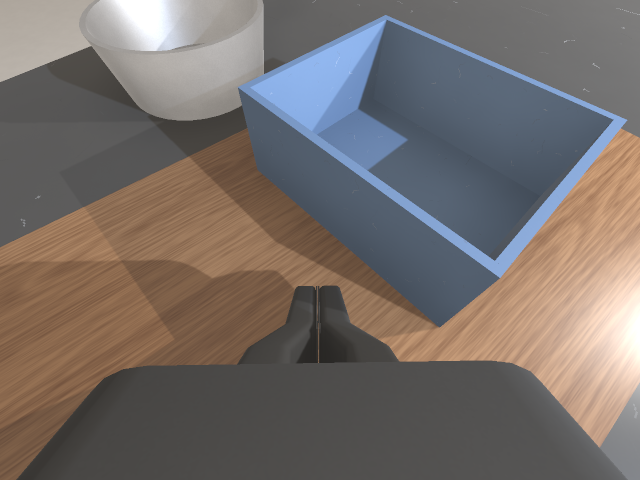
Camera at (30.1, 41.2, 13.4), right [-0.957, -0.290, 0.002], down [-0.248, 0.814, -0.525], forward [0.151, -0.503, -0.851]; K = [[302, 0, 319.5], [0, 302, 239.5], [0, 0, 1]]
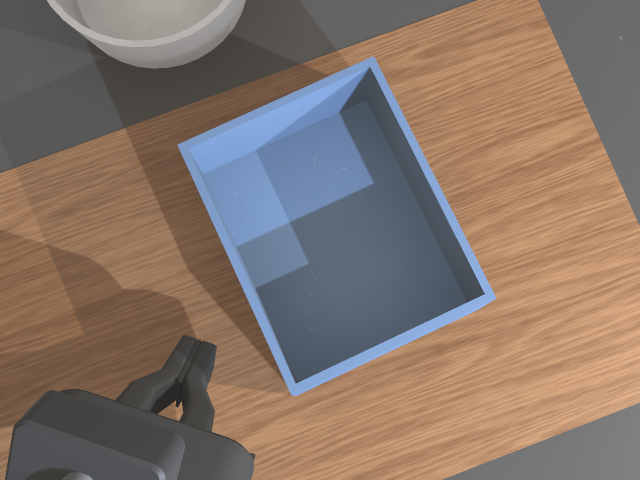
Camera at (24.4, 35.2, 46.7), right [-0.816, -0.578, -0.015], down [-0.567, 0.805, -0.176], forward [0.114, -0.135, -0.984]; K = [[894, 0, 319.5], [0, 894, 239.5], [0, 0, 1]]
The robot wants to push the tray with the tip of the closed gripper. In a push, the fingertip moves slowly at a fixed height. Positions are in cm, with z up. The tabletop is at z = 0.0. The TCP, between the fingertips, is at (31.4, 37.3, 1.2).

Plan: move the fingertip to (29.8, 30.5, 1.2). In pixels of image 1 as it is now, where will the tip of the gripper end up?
(385, 196)

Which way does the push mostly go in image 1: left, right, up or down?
up

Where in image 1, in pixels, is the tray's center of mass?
(405, 159)

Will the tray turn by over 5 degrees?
No
